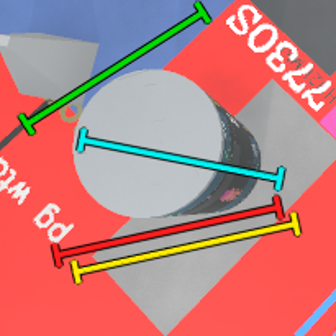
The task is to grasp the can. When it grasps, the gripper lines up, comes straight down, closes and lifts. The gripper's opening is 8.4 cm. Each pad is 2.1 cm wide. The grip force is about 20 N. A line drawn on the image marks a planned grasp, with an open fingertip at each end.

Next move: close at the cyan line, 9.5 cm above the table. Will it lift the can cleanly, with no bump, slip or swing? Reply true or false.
true
